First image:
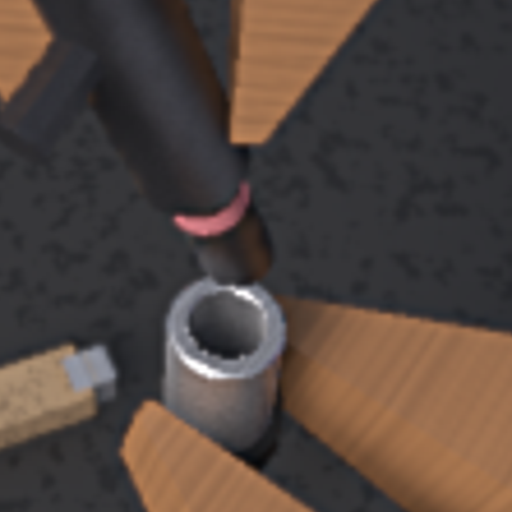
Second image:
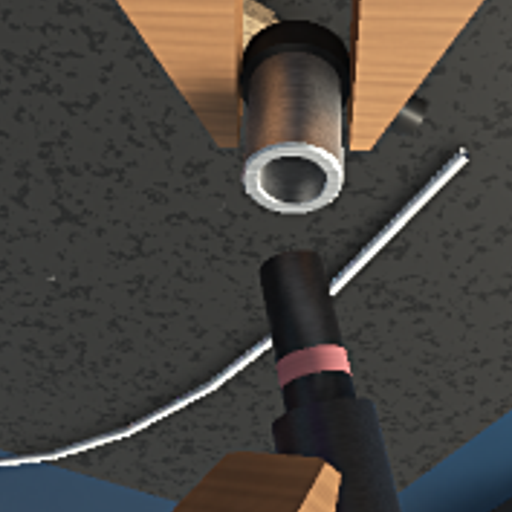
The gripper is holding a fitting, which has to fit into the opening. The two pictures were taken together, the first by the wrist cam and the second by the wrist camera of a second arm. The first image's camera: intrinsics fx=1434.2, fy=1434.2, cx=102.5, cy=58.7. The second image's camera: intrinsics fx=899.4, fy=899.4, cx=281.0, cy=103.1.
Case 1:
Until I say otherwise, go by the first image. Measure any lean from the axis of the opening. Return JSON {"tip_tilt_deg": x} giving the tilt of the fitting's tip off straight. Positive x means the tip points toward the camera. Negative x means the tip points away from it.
{"tip_tilt_deg": -6}

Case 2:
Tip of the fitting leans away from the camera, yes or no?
Yes

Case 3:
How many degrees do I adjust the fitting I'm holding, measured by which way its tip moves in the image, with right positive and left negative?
-18°

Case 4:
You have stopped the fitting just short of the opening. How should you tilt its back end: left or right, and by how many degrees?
Right, 18°

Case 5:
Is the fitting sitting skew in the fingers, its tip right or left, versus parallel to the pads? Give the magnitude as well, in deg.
18 degrees right
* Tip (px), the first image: [239, 257]
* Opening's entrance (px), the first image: [227, 323]
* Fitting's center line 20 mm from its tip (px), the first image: [185, 151]
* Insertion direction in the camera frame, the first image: [0.00, 0.66, 0.75]
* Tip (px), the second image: [290, 264]
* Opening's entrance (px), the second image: [292, 181]
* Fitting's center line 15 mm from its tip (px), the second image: [318, 392]
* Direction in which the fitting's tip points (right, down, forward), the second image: [-0.19, -0.80, 0.57]
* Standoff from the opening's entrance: 13.8 mm
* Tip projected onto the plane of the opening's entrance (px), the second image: [293, 178]
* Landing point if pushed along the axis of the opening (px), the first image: [230, 326]

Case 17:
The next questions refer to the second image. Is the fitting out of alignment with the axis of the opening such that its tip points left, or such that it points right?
Left

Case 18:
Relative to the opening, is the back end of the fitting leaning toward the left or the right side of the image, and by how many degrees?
Toward the right side, 13 degrees
